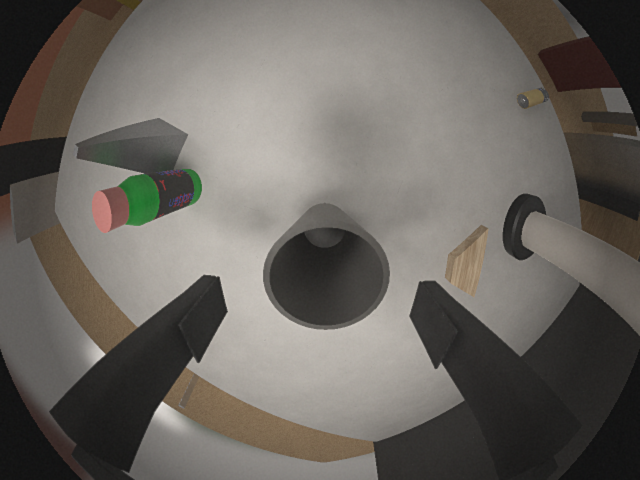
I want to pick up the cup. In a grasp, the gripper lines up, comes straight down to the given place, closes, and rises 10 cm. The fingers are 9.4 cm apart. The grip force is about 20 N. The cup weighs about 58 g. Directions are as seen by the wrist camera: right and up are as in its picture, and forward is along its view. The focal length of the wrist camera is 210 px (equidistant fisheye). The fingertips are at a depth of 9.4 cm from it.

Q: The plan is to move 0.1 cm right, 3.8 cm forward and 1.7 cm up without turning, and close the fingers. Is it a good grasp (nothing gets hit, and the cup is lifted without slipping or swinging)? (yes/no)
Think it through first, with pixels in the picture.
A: Open fingertips: (249, 255) and (393, 259)
Their height above the table: 7.2 cm
Way in: clear.
The fingers overlap it by 2.9 cm from their tips.
Width at the pads: 6.5 cm
Once gripped, the pads press on it head-on.
Weight: about 58 g
Center of mass: (325, 245), 0.1 cm horizontally from the middle of where it's gripped
The pads can hold that.
Answer: yes
